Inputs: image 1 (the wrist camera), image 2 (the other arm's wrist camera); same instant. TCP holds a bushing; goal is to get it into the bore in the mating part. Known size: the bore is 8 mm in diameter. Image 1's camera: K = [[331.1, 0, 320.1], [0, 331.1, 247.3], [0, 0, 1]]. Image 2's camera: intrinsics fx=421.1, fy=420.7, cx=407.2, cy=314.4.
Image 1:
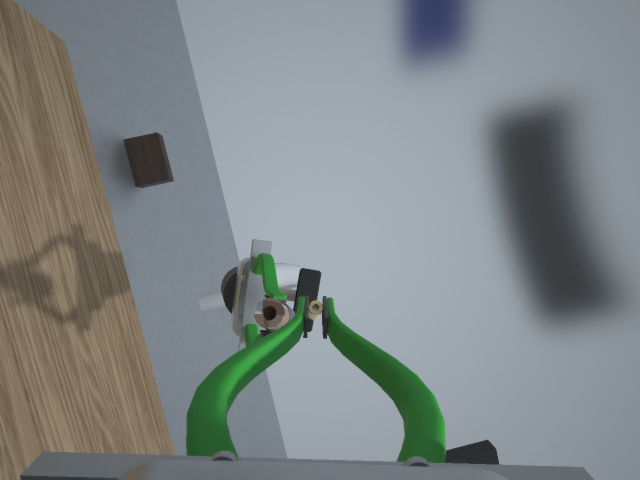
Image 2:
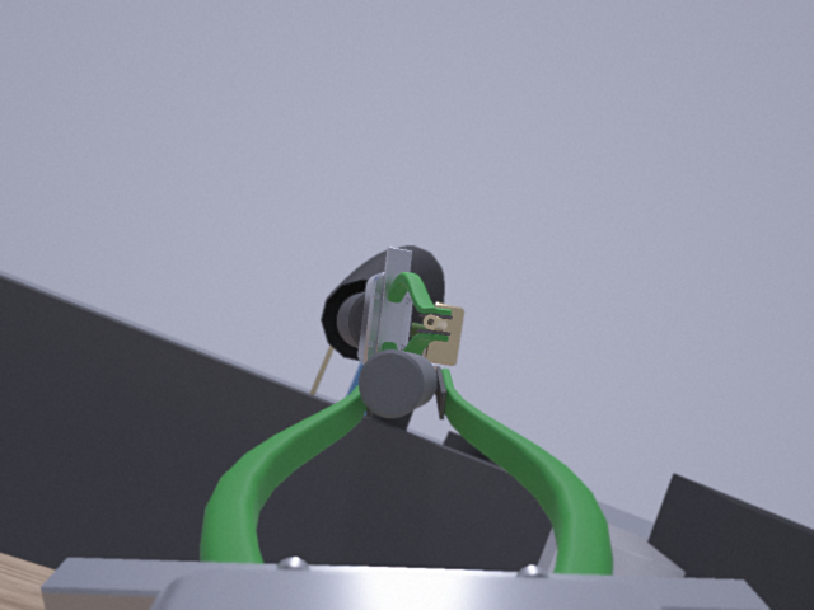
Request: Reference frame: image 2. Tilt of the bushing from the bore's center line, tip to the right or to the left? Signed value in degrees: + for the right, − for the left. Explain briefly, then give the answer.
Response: Tip at [430, 322]
30 mm back along its center line: [440, 324]
If it were straight, that would be at [439, 328]
The difference has a component of 1.1 px to the right
At about 1.97 px/mm, that's 1.1 / 1.97 = 0.6 mm
Its rear end leans asin(0.6 / 30) = 1° that way, so its tip points to the left
Final answer: -1

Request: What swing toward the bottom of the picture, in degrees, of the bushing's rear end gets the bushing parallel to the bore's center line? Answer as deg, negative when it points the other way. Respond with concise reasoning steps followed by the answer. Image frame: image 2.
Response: Tip at [430, 322]
30 mm back along its center line: [440, 324]
If it were straight, that would be at [439, 328]
The difference has a component of 3.7 px toward the top of the picture
At about 1.97 px/mm, that's 3.7 / 1.97 = 1.9 mm
Its rear end leans asin(1.9 / 30) = 4° that way, so its tip points toward the bottom of the picture
Final answer: +4

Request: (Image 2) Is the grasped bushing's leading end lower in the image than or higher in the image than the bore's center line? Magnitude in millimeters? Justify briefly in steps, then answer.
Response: Tip at [430, 322], bore at [421, 379]
Gap along the axis ≈ 3.5 mm
Pushed straight in, it lands at [429, 321]
Its miss has a component of 58.1 px toward the top of the picture
Scale that way ≈ 2.36 px/mm
Offset = 58.1 / 2.36 = 24.6 mm
Final answer: 24.6 mm higher

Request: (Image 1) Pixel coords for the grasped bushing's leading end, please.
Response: [314, 313]

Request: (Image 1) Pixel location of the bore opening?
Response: [269, 313]

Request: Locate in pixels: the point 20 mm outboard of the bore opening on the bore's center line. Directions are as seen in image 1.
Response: [262, 309]

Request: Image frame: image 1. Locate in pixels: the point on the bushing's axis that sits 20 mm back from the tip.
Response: [315, 310]

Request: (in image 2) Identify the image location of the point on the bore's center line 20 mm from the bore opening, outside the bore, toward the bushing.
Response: [428, 378]

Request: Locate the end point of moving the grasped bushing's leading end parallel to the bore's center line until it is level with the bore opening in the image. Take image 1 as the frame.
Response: [314, 314]
